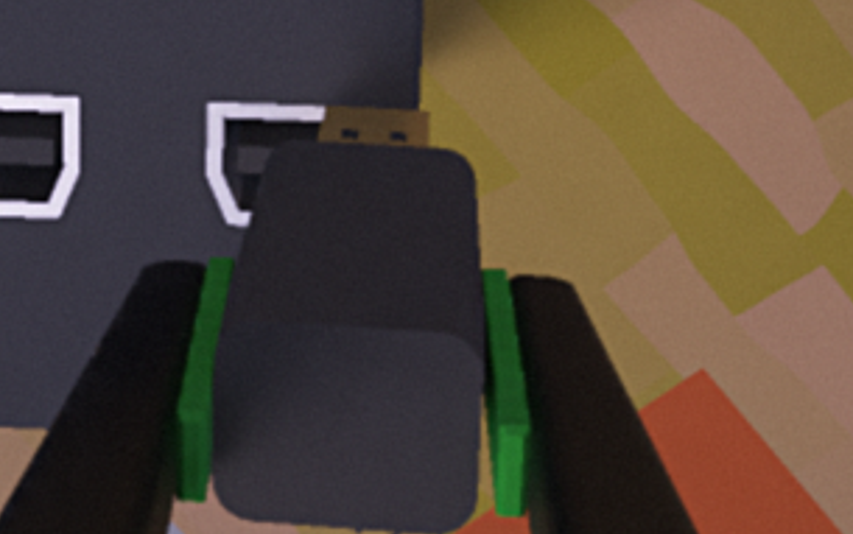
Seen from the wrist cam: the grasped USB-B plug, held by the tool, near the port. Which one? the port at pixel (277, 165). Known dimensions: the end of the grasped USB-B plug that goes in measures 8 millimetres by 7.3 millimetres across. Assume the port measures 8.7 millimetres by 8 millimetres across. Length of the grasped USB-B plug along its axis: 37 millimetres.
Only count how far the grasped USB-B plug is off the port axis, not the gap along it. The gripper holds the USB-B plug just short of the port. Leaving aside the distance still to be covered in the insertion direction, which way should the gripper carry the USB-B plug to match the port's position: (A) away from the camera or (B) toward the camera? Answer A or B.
A

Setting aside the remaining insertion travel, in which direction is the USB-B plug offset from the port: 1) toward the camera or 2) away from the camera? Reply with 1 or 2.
1

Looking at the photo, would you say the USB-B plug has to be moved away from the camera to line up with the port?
Yes

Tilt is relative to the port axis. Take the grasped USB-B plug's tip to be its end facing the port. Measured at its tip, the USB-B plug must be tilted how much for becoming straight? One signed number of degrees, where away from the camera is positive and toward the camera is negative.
-5.1°

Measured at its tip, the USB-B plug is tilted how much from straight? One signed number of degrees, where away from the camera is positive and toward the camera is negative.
+5.1°

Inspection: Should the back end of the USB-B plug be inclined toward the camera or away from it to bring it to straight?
The back end should be inclined 5.1° away from the camera.

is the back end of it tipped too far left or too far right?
left

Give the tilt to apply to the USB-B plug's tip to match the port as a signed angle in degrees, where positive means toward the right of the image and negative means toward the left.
-2.6°

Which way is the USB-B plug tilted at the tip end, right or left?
Right

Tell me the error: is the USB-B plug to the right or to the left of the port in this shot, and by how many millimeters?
To the right, 7 millimeters

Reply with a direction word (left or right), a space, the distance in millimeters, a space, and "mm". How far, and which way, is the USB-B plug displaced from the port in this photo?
right 7 mm
